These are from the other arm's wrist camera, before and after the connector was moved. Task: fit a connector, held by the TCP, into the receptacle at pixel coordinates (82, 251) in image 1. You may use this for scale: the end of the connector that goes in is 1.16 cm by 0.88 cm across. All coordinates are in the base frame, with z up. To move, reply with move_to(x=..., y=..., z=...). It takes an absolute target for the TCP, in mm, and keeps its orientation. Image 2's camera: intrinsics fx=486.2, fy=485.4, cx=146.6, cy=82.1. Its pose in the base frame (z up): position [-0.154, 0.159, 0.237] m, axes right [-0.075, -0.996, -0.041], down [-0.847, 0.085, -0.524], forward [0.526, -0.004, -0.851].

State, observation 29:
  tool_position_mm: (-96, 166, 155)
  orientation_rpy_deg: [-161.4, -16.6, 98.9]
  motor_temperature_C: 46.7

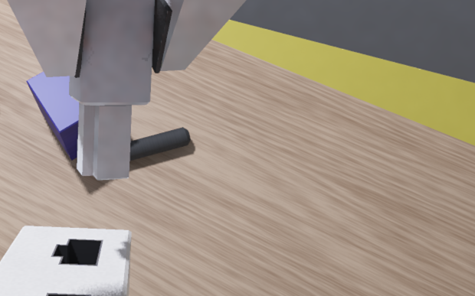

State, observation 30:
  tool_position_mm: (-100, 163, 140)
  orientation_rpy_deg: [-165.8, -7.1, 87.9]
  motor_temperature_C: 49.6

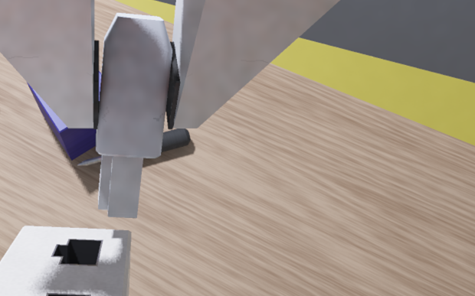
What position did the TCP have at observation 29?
(-96, 166, 155)
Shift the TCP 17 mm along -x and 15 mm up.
move_to(x=-117, y=163, z=155)
